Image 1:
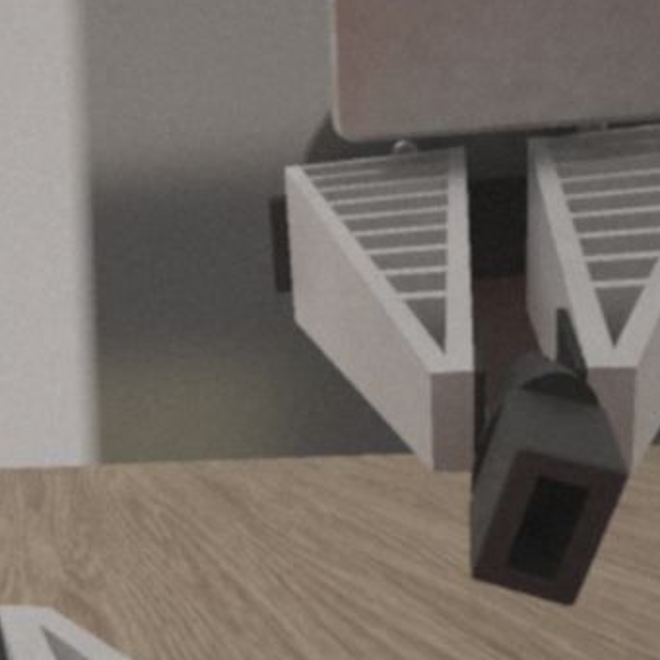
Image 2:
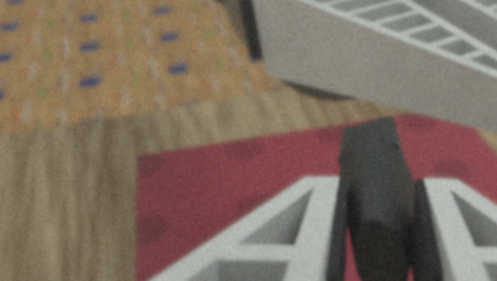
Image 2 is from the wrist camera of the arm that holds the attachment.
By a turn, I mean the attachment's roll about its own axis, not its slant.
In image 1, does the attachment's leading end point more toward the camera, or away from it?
toward

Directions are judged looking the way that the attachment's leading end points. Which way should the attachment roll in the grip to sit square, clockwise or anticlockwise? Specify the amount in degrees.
16.3° clockwise

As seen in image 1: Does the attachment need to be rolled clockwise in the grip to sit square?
no
